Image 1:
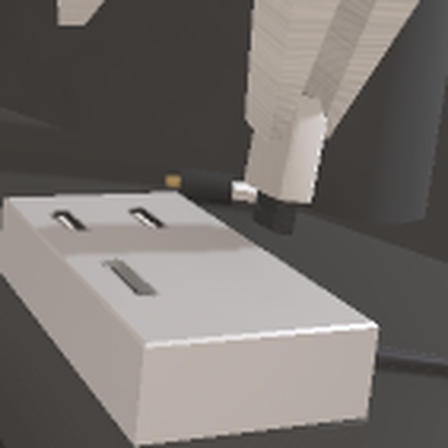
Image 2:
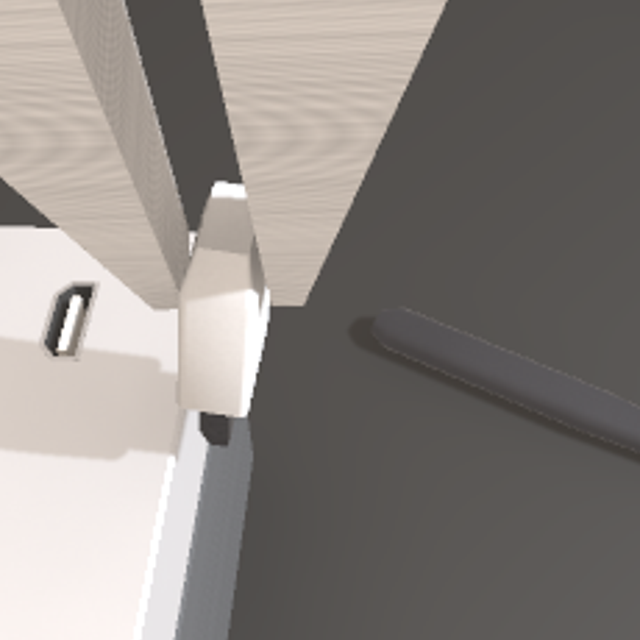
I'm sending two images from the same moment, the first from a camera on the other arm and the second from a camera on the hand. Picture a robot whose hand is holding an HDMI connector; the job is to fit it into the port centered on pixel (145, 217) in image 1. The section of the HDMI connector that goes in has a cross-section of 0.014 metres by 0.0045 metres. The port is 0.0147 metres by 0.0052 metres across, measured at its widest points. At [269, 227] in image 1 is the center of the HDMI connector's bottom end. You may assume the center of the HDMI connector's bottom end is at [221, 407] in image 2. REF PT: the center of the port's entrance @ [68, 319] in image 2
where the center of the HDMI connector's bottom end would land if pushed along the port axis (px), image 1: [268, 236]
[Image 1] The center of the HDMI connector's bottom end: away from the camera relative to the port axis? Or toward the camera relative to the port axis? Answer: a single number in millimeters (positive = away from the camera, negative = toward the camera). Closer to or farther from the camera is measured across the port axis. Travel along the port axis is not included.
-1.4
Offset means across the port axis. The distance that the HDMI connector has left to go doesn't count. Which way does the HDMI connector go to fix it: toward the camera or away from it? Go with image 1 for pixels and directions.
Away from the camera, 1.4 mm.
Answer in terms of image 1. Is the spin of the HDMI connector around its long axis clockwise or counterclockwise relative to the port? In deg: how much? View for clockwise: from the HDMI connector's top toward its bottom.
3° clockwise
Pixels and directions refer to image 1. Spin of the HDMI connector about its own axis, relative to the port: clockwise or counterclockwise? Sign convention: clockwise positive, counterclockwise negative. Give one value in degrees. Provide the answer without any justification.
3
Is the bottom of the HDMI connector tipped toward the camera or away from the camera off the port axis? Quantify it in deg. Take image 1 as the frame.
6° toward
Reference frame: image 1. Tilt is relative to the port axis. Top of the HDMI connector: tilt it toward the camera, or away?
Toward
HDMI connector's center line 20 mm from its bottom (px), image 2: [226, 307]
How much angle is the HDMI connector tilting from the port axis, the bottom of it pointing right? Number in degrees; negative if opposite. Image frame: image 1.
-5
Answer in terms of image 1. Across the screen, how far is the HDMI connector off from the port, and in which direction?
31.7 mm to the right
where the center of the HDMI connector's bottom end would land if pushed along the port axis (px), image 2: [223, 418]
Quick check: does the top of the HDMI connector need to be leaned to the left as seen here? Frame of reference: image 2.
Yes.
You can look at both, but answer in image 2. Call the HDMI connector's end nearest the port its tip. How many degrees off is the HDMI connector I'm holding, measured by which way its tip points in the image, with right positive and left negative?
-8°
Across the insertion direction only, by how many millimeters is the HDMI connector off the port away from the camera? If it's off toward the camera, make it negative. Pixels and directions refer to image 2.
-25.7 mm
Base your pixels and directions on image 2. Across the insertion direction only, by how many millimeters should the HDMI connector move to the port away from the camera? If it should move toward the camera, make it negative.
+25.7 mm
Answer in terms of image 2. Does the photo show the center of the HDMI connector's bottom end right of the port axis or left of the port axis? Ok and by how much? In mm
18.7 mm right
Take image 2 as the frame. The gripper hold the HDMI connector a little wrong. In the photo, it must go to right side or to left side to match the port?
Left side
